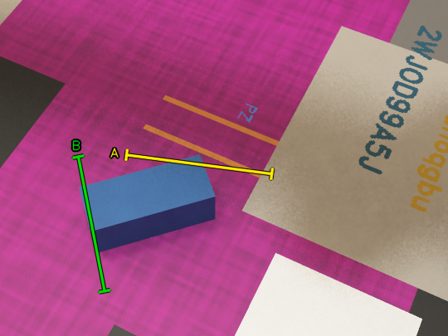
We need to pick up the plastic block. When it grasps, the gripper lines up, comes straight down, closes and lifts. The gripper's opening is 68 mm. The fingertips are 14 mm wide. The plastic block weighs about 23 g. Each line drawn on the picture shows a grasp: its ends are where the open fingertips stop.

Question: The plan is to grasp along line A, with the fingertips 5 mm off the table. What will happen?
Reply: It slips out as the fingers close.
